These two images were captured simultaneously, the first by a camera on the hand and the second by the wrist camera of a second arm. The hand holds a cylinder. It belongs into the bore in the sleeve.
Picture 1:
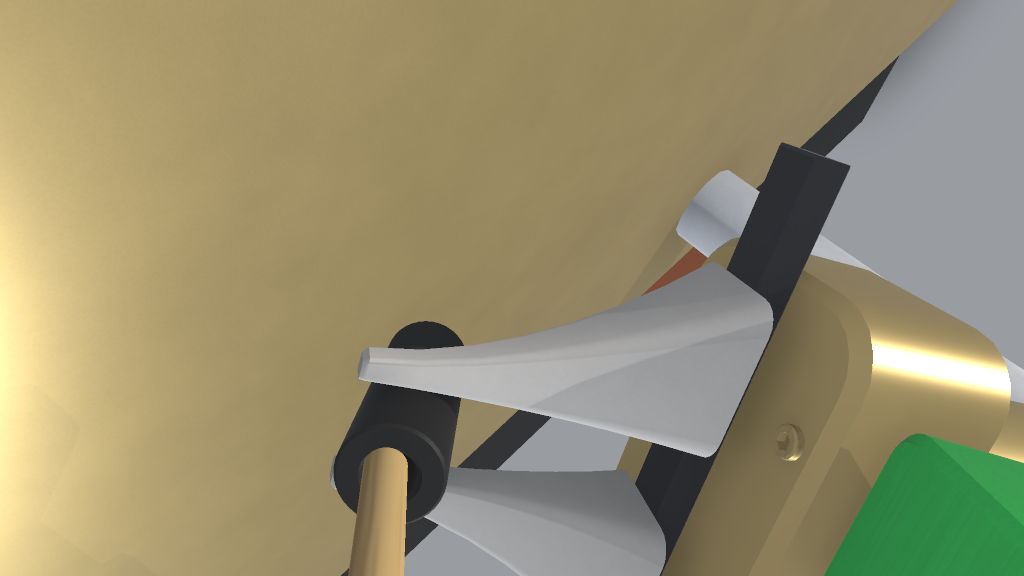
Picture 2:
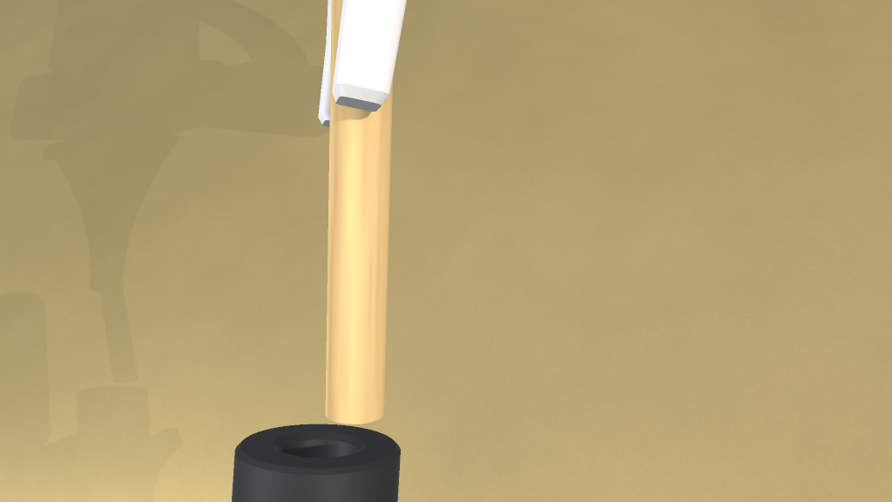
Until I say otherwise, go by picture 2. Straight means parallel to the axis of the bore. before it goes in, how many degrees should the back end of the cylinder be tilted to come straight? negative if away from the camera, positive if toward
-7°
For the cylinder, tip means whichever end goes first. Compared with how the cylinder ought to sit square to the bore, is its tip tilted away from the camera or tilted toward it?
Away from the camera
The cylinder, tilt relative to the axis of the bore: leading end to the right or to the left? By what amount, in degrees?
right, 2 degrees
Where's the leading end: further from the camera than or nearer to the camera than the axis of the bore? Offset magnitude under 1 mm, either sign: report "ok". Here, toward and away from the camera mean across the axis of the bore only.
ok
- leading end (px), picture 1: [385, 466]
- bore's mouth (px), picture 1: [389, 476]
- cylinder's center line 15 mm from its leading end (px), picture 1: [378, 546]
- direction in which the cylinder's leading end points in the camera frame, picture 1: [-0.12, -0.32, 0.94]
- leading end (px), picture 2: [355, 413]
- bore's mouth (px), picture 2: [320, 443]
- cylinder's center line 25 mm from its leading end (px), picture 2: [360, 137]
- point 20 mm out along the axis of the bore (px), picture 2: [333, 223]
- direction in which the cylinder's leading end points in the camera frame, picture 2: [-0.03, 0.99, 0.11]
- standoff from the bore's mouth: 2.7 mm
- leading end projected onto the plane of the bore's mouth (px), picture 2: [353, 442]
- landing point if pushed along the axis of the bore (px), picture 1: [389, 455]
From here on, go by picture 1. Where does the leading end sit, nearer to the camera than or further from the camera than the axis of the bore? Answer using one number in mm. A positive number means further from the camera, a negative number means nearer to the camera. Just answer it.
-2.9
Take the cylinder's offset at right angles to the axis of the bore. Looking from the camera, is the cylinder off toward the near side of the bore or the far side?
Near side
